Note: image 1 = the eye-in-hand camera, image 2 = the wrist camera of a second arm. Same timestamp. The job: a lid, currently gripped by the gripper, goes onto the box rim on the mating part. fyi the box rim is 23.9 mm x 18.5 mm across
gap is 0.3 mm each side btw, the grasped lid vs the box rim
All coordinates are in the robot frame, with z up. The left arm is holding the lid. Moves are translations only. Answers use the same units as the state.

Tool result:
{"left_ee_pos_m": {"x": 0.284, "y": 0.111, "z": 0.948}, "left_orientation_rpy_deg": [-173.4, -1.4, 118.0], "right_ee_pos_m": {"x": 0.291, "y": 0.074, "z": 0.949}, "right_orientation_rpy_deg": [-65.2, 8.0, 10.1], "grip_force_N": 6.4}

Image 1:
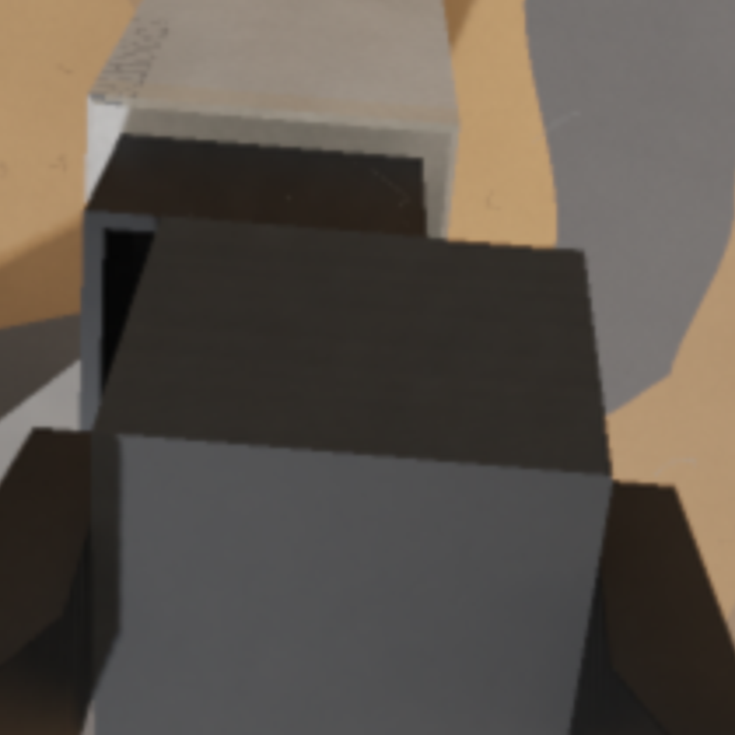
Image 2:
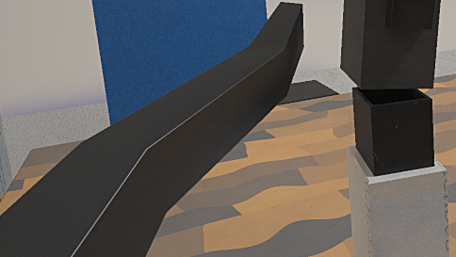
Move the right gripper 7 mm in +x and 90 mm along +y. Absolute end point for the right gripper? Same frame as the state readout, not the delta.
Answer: {"x": 0.298, "y": 0.164, "z": 0.949}
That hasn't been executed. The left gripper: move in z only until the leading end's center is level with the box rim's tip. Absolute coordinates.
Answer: {"x": 0.284, "y": 0.111, "z": 0.945}
